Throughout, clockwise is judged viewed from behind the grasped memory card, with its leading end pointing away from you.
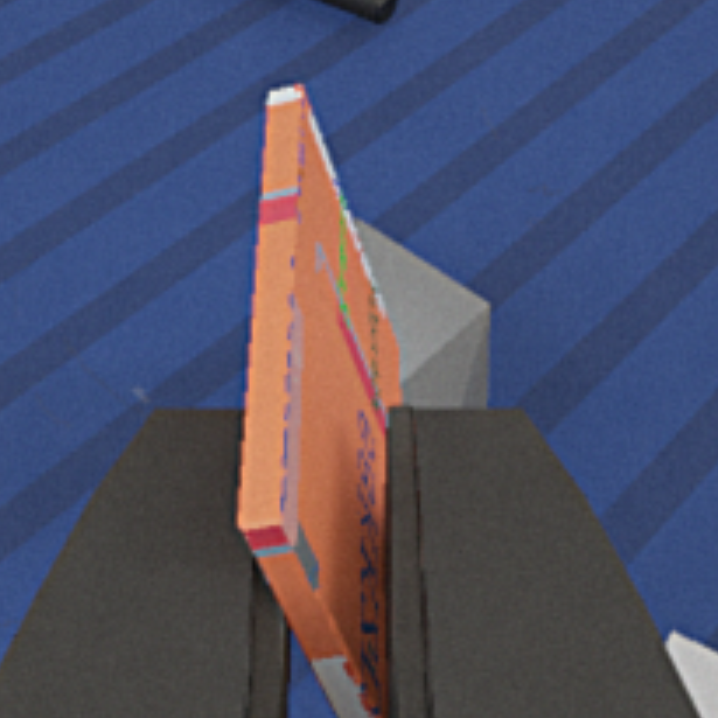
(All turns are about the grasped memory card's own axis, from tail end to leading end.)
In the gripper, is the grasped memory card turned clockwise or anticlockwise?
anticlockwise
